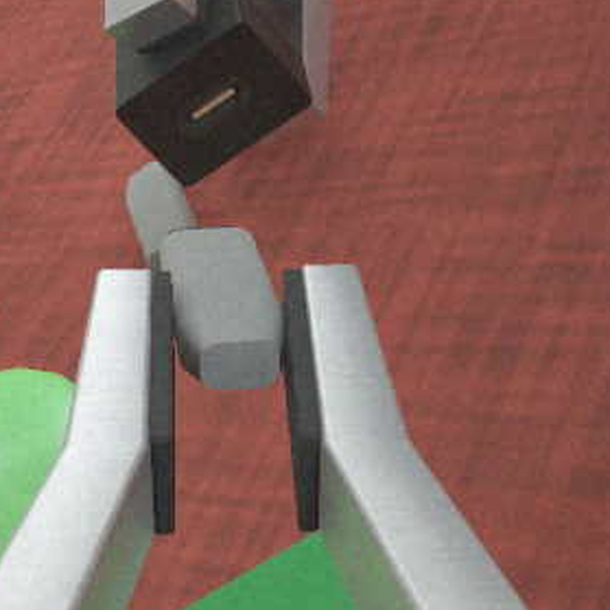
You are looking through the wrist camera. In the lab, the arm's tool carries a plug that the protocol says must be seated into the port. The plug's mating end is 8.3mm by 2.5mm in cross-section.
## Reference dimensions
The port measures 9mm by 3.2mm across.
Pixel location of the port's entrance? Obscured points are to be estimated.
(213, 107)
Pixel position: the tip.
(201, 236)
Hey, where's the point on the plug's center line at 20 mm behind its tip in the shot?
(219, 296)
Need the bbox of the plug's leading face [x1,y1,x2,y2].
[167, 224, 235, 247]
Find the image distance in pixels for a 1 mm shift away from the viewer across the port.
6.5
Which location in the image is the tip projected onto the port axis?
(225, 206)
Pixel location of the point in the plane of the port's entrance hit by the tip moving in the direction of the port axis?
(192, 135)
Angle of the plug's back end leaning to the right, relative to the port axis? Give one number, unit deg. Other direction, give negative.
4
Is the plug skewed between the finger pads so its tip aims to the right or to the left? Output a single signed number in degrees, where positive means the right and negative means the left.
-5
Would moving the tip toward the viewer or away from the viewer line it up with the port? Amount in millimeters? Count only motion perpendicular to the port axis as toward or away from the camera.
toward, 4 mm
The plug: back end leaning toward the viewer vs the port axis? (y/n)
yes
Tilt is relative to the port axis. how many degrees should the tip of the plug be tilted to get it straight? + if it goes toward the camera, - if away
+16°
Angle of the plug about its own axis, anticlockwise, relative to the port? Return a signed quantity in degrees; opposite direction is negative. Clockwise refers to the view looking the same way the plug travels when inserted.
-37
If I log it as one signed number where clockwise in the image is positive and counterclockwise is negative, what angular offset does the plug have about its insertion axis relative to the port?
37°
